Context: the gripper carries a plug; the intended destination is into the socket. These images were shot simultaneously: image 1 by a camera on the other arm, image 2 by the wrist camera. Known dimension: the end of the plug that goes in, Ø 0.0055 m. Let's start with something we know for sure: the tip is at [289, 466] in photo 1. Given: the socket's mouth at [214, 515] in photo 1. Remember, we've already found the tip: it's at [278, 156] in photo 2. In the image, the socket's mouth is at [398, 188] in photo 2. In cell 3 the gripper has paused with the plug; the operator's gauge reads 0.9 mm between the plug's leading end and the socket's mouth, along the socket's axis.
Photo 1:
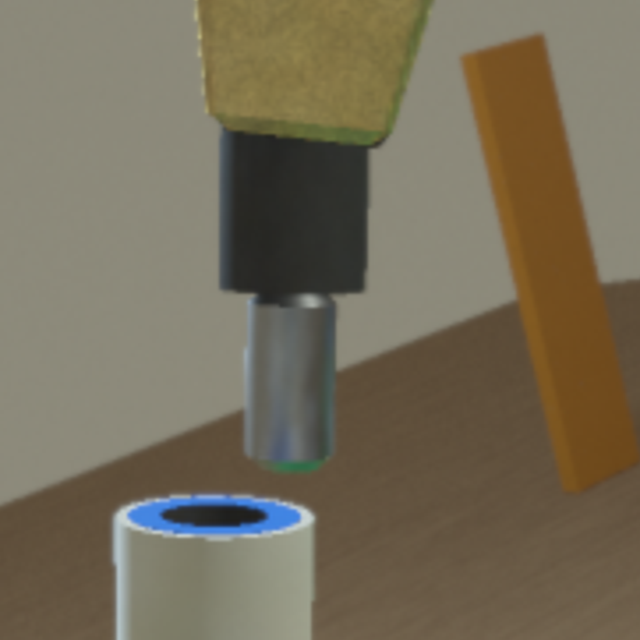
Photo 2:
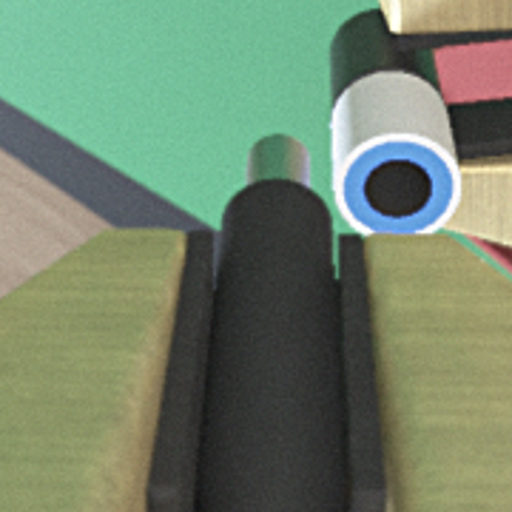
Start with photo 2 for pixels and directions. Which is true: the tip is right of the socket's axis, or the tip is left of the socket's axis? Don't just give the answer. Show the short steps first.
Tip at [278, 156], socket at [398, 188]
Gap along the axis ≈ 0.9 mm
Pushed straight in, it lands at [279, 151]
Its miss has a component of 116.9 px left
Scale that way ≈ 11.31 px/mm
Offset = 116.9 / 11.31 = 10.3 mm
So: Left
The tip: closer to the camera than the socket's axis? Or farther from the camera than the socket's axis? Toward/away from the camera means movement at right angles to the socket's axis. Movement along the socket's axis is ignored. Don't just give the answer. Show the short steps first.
Photo 2: tip at [278, 156], socket at [398, 188]
Photo 1: tip at [289, 466], socket at [214, 515]
Let g be the gap along the axis, d the offset away from photo 2's camera, and s the offset to the right in photo 2
s ≈ -10.3 mm
In photo 2 it looks -3.9 mm out along the axis: 0.53 g + 0.85 d + 0.07 s = -3.9
In photo 1 it looks 3.1 mm out along the axis: 0.98 g + 0.01 d - 0.22 s = 3.1
Solving: g = 0.9 mm, d = -4.3 mm
So: Closer
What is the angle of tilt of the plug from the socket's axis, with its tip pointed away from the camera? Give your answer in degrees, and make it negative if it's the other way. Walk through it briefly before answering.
Tip at [278, 156]
30 mm back along its center line: [272, 384]
If it were straight, that would be at [272, 384]
The difference has a component of 0.0 px farther from the camera
At about 11.93 px/mm, that's 0.0 / 11.93 = 0.0 mm
Its back end leans asin(0.0 / 30) = 0° that way
So: 0
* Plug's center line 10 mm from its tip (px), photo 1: [292, 305]
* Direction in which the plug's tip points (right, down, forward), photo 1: [-0.01, 0.97, 0.22]
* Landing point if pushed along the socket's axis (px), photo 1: [288, 481]
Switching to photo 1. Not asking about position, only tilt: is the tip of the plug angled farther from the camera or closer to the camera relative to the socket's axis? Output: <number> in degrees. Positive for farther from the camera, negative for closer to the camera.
0
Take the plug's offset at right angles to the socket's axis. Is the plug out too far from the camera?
Yes
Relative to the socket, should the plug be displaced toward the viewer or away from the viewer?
Toward the viewer
